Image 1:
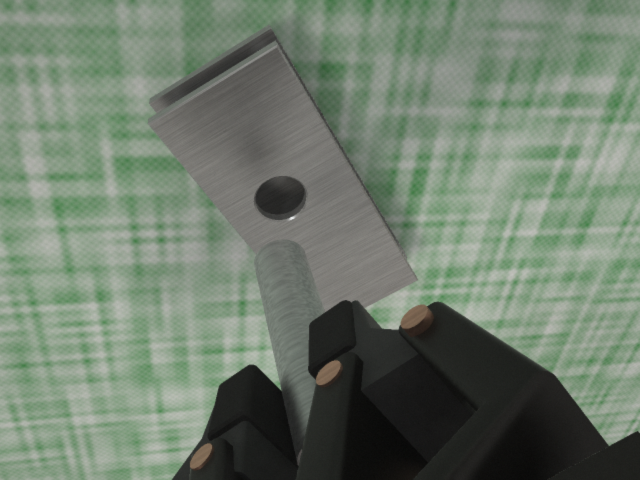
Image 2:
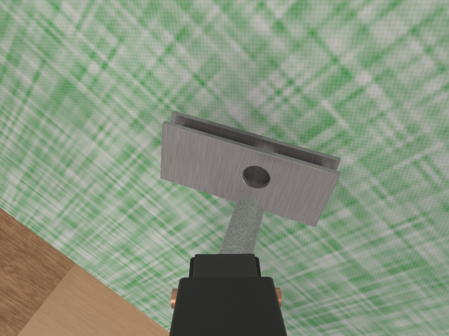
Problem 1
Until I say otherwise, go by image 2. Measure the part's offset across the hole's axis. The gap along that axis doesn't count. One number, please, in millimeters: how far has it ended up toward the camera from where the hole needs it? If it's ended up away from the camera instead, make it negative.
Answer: +3.4 mm
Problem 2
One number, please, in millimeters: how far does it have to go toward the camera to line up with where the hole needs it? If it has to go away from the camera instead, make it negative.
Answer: -3.4 mm
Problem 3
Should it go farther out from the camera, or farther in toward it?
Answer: Farther out from the camera, 3.4 mm.
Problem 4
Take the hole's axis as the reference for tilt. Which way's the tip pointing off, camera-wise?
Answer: Toward the camera.
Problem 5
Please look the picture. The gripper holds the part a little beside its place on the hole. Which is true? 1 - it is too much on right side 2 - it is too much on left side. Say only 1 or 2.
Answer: 1
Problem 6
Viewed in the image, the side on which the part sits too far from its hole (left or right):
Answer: Right
